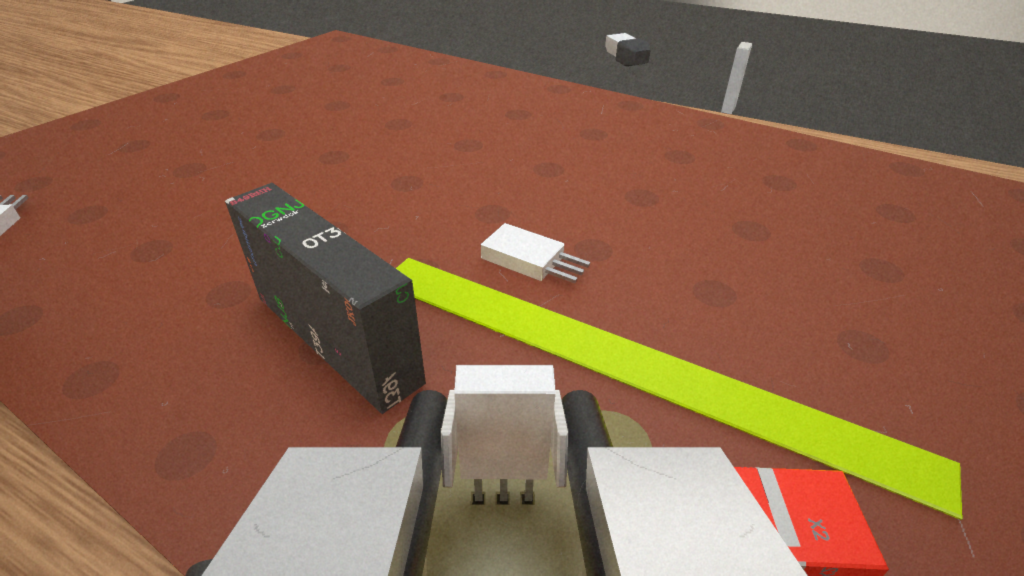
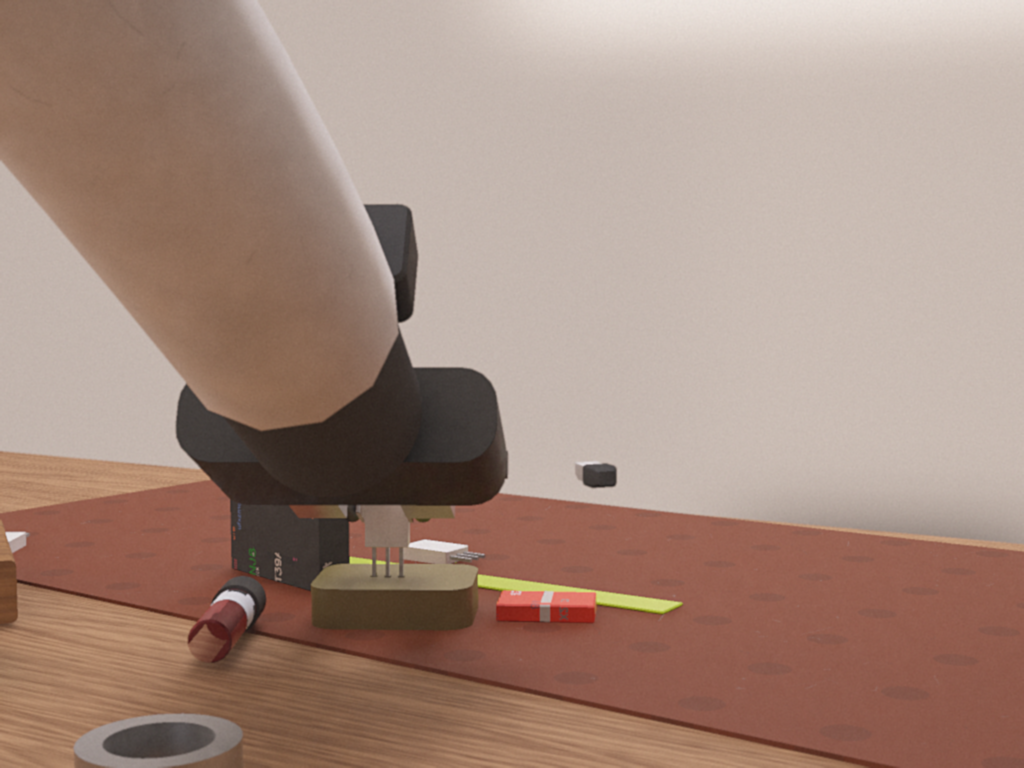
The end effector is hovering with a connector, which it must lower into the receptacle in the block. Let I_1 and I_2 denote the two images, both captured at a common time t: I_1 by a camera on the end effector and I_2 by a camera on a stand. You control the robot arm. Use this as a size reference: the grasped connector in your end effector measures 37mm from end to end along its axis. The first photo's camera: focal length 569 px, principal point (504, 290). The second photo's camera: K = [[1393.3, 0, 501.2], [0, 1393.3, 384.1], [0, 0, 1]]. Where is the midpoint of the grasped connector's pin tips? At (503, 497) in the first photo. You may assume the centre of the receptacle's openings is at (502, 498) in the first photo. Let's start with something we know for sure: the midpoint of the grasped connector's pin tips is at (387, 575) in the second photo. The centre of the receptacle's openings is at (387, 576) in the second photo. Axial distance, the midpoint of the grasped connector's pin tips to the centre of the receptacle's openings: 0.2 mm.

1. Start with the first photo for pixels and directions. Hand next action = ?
It's lined up and straight, so push it straight in.
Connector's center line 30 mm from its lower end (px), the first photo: (504, 403)
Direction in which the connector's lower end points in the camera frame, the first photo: [-0.01, 0.77, 0.64]
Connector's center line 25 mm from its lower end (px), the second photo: (387, 510)
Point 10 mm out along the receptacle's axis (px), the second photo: (387, 550)
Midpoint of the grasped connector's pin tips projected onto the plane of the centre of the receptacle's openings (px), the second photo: (387, 576)
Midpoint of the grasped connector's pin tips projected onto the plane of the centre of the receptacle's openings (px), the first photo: (503, 498)
